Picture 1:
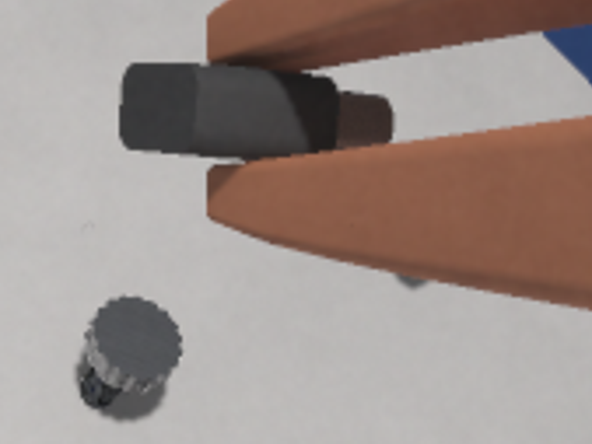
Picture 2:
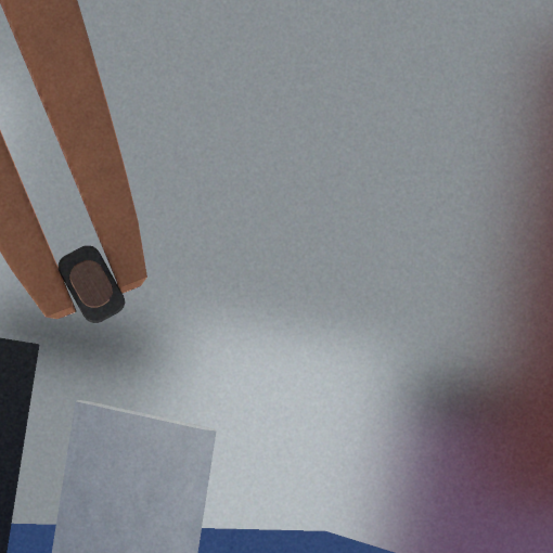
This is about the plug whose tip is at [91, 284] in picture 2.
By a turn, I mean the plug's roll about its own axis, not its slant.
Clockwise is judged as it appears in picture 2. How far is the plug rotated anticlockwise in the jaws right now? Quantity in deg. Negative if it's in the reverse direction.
+6
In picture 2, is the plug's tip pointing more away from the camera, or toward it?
Toward
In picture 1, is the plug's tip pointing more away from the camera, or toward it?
Away
